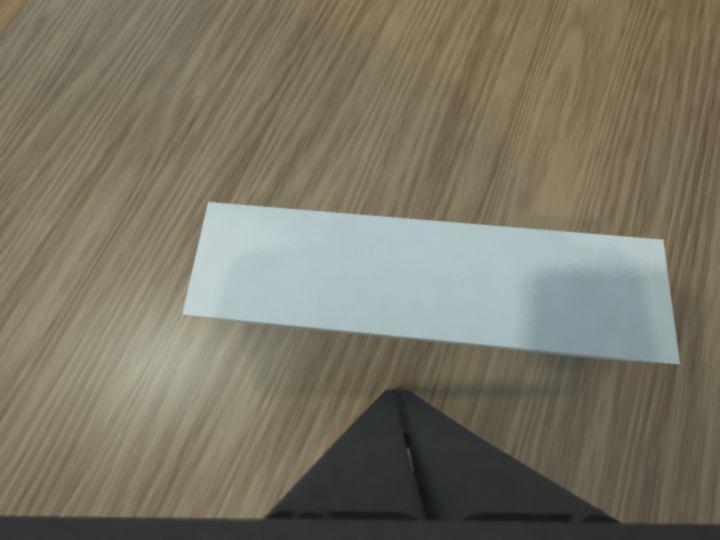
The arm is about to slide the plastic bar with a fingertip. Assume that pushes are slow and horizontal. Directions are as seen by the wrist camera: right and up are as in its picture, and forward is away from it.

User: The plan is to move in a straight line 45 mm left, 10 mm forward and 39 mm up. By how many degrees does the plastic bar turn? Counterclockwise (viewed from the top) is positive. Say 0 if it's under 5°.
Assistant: -12

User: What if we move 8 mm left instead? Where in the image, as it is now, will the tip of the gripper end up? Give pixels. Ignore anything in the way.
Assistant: (374, 394)

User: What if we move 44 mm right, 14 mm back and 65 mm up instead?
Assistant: (546, 199)

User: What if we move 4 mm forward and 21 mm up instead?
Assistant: (395, 330)

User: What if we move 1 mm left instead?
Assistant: (394, 394)

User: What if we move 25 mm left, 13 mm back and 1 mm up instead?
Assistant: (320, 407)
